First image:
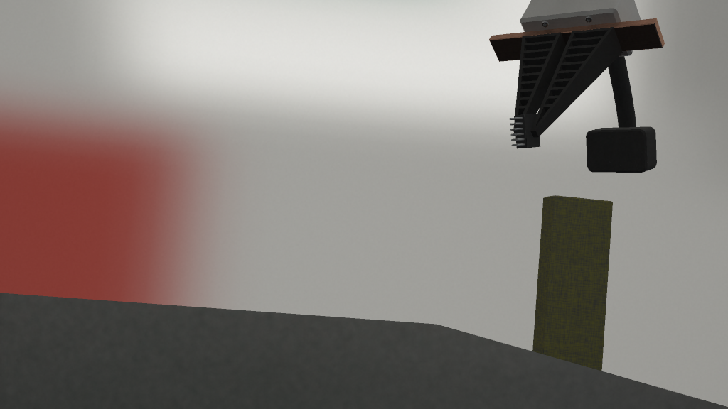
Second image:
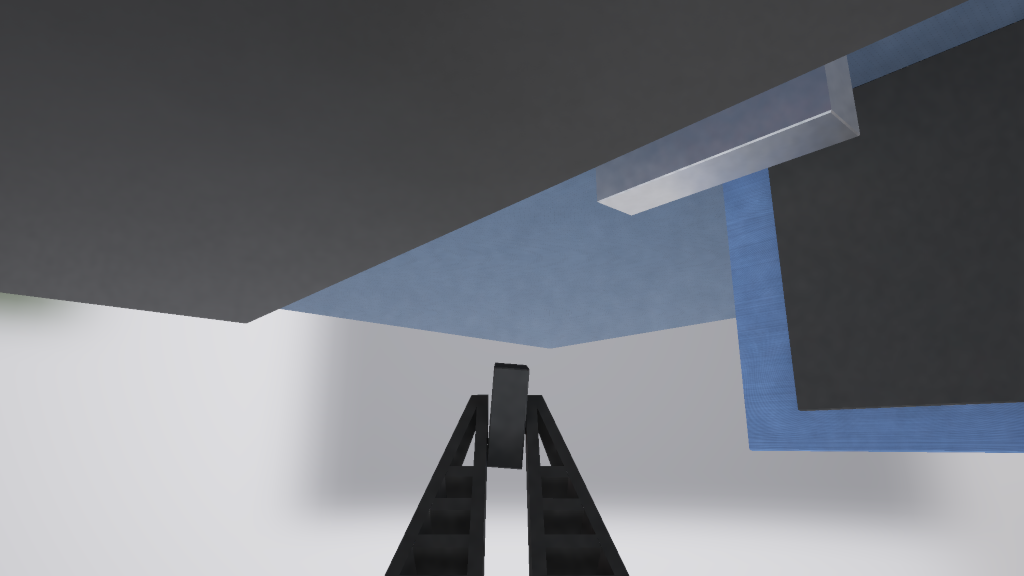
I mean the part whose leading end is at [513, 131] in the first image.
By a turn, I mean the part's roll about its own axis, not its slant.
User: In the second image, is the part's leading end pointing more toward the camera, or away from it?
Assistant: away
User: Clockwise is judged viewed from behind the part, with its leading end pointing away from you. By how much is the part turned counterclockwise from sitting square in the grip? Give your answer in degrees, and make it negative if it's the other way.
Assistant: -4
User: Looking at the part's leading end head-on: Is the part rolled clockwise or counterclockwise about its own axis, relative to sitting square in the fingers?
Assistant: counterclockwise
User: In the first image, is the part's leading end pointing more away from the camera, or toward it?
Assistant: toward
